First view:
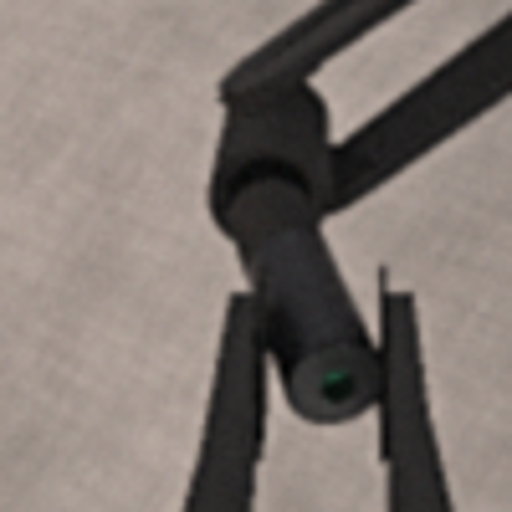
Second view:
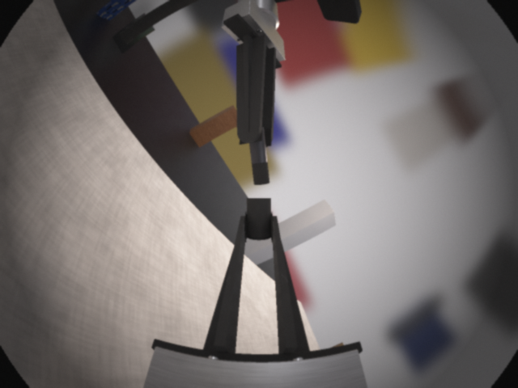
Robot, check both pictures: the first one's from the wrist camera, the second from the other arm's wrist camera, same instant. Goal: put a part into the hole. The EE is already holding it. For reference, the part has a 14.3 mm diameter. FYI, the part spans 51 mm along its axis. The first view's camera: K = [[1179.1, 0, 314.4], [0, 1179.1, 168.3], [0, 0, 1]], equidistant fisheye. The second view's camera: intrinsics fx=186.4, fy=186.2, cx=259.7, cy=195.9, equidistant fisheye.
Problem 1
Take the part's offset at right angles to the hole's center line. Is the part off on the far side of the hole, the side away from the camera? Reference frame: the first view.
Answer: No
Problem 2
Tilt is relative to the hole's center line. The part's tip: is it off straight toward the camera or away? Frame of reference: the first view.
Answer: Away, by 2.2°.
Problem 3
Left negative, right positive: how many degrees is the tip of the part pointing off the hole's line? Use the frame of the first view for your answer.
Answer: -13.4°
